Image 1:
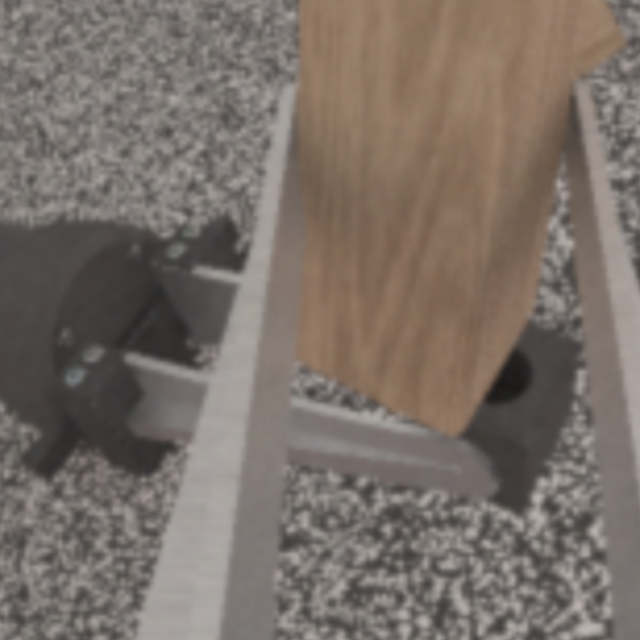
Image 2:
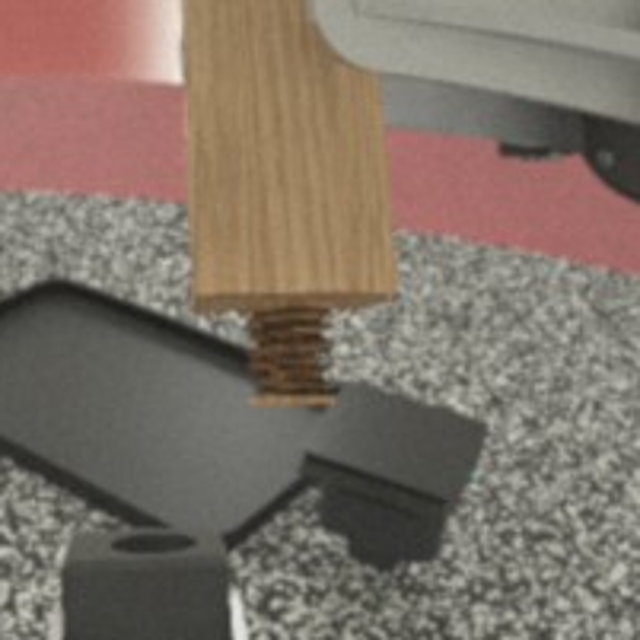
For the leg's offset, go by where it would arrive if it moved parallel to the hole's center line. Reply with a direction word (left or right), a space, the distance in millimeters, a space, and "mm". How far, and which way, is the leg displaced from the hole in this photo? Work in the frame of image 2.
right 25.4 mm
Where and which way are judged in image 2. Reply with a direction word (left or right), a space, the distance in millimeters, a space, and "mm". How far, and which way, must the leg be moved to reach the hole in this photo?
left 25.4 mm
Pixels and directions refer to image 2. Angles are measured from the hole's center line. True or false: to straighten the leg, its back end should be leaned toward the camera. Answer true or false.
true
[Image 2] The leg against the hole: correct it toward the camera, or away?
away
